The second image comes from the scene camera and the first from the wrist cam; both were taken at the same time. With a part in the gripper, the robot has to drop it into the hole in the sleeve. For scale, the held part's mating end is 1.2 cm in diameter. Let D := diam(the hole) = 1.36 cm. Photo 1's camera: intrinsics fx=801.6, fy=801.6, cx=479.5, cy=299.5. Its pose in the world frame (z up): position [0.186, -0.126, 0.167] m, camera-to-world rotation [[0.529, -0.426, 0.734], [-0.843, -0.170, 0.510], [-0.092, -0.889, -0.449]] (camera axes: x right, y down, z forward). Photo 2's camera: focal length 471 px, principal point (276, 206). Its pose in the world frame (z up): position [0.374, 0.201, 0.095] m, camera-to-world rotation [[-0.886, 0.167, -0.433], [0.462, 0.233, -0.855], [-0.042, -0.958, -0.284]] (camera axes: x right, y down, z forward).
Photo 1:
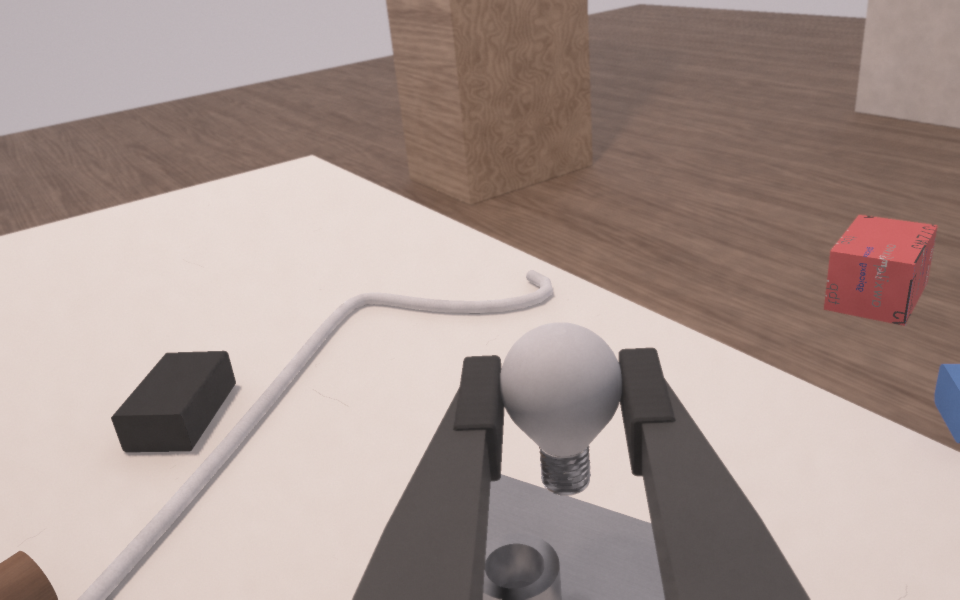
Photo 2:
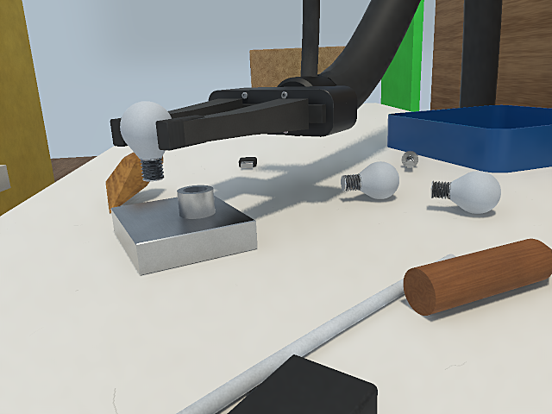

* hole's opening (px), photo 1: (514, 565)
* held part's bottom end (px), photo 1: (566, 480)
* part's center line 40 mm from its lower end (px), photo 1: (558, 335)
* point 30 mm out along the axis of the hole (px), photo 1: (504, 459)
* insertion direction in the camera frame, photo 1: [0.09, 0.89, 0.45]
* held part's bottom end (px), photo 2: (153, 179)
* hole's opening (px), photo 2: (195, 189)
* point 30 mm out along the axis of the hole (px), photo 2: (190, 136)
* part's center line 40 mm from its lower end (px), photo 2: (144, 104)
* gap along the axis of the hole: 8.7 mm
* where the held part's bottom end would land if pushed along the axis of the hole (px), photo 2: (155, 194)
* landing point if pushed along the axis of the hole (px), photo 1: (567, 508)

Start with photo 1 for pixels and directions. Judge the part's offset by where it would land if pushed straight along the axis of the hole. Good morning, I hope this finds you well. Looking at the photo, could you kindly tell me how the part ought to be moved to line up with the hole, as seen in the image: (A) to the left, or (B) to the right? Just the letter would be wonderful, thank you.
A

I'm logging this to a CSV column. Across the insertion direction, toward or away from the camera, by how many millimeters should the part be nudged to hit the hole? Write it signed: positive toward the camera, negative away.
17.5

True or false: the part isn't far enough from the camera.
False

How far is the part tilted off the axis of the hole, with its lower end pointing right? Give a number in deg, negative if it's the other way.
0

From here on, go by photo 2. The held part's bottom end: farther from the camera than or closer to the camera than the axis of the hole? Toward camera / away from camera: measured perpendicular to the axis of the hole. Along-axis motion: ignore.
closer

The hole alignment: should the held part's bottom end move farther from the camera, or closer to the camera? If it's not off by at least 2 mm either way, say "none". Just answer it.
farther
